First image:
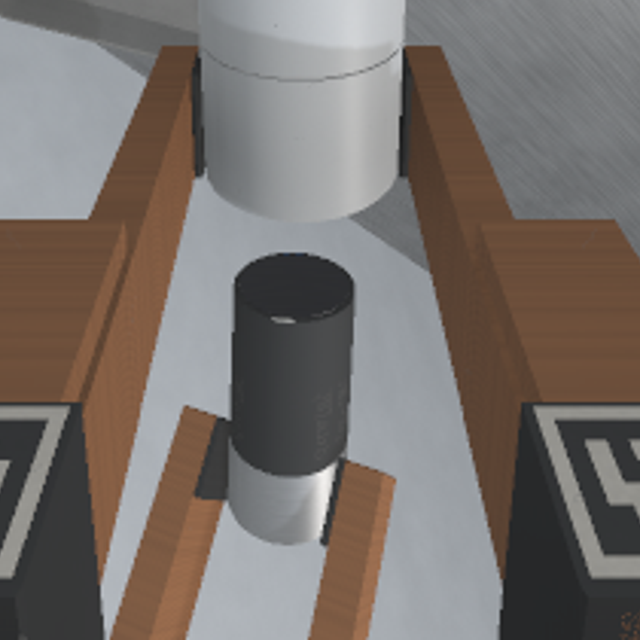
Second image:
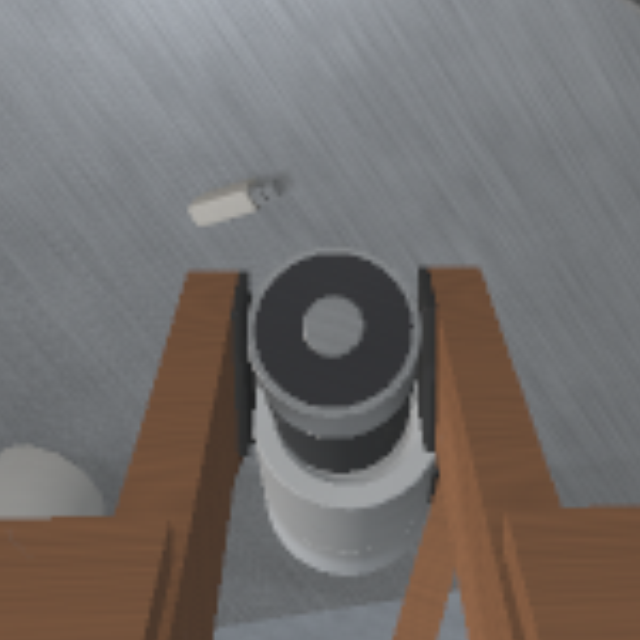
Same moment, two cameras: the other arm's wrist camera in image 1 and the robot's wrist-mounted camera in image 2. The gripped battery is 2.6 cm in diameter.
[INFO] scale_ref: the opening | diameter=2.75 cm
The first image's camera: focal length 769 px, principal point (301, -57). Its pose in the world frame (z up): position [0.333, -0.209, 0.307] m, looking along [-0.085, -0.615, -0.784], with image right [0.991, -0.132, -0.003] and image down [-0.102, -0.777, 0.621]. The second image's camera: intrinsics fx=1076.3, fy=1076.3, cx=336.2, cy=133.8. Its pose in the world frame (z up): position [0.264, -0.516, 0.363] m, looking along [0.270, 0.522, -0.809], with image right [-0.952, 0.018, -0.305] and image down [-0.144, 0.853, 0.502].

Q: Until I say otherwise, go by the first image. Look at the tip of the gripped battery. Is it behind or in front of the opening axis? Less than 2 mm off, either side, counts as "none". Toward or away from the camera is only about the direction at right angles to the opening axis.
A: in front
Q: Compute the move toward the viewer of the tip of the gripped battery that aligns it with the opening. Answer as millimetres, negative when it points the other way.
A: -8
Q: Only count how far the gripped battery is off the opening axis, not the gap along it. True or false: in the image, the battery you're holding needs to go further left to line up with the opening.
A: False
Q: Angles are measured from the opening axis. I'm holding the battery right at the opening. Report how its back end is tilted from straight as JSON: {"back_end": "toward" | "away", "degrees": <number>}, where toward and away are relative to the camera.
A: {"back_end": "toward", "degrees": 10}
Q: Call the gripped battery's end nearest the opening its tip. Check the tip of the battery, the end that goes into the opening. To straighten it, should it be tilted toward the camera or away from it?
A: Toward the camera
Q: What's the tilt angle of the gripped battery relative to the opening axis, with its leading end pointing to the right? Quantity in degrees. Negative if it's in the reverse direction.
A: 2
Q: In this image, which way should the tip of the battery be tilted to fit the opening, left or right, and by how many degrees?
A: Left, 2 degrees
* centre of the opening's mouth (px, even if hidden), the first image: (301, 161)
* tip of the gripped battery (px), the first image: (294, 283)
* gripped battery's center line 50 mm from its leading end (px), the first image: (286, 493)
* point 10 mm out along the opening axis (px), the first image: (301, 201)
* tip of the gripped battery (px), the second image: (341, 402)
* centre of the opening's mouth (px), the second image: (348, 411)
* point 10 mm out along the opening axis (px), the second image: (348, 391)
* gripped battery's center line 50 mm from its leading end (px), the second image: (333, 327)
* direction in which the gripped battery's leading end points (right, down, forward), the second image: [0.03, 0.44, 0.90]
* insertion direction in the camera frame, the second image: [0.01, 0.60, 0.80]
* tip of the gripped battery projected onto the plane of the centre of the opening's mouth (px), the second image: (342, 449)
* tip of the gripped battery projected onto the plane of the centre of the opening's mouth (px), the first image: (294, 185)
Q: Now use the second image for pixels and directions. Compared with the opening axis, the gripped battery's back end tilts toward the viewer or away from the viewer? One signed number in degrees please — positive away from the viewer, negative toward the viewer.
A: -10
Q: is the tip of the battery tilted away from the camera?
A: yes
